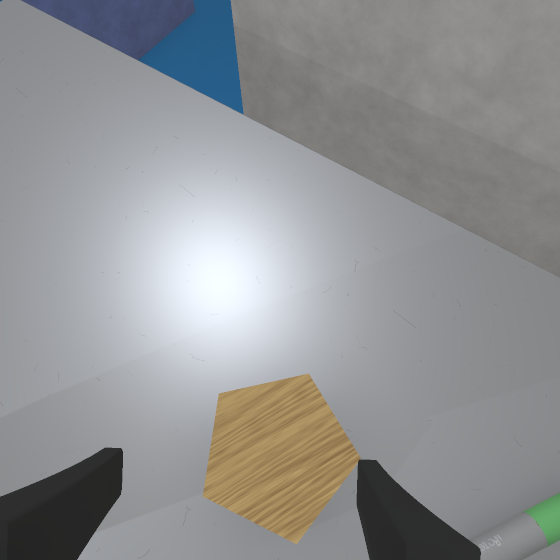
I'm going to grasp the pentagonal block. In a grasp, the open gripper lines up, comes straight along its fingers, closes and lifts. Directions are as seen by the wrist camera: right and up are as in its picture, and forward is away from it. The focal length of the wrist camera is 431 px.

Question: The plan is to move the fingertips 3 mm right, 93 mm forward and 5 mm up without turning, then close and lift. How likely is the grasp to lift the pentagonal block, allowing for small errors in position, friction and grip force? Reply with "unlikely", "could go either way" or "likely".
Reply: could go either way
